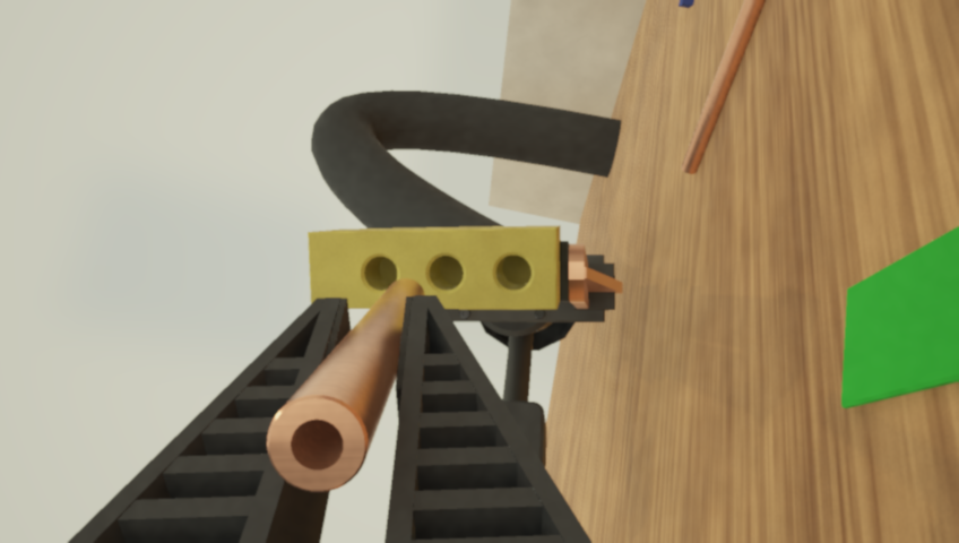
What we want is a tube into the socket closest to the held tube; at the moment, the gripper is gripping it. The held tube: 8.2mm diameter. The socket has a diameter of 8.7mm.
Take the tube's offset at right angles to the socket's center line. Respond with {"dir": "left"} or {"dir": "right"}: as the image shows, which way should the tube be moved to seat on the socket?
{"dir": "right"}

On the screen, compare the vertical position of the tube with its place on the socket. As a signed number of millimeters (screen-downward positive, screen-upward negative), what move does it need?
-2.9 mm

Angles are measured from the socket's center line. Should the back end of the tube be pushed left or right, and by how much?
Left, 11°
